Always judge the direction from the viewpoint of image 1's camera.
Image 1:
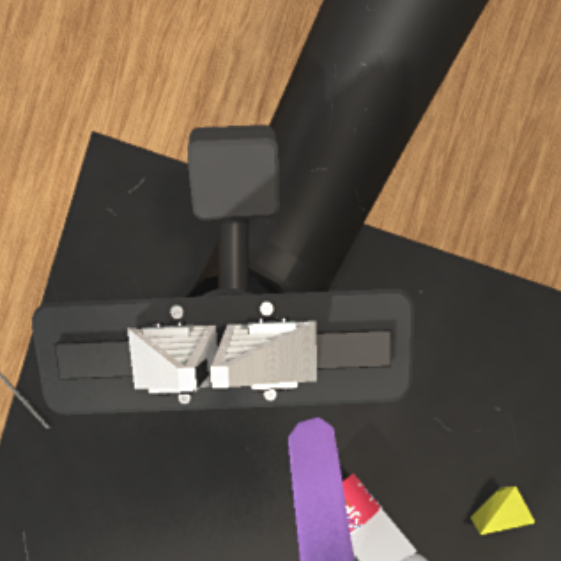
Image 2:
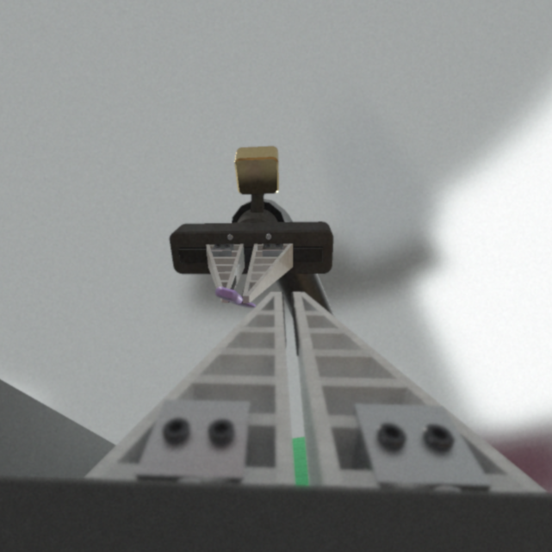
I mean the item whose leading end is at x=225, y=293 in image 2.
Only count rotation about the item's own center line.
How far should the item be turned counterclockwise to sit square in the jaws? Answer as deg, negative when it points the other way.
-16
